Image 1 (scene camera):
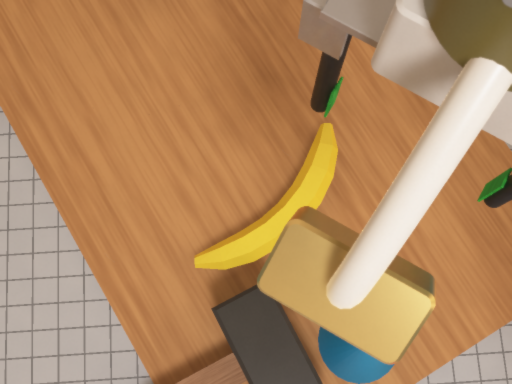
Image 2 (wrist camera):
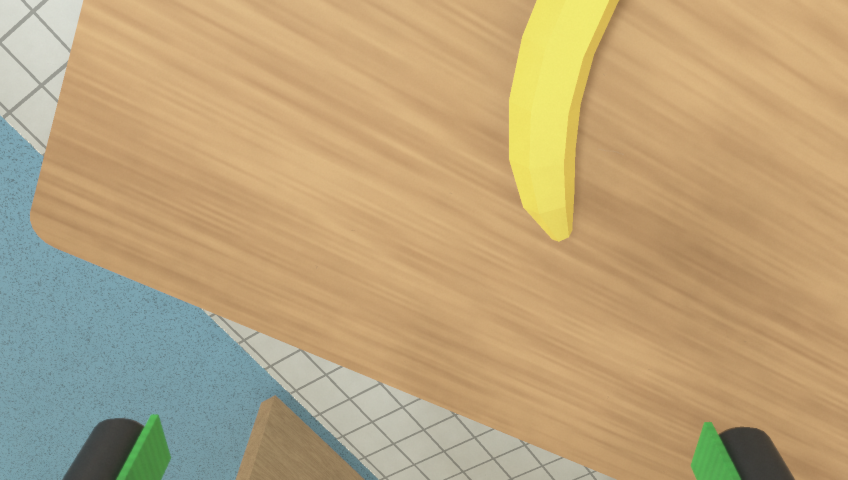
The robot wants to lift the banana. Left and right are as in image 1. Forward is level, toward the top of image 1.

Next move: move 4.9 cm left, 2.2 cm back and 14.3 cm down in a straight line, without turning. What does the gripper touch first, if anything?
Nothing
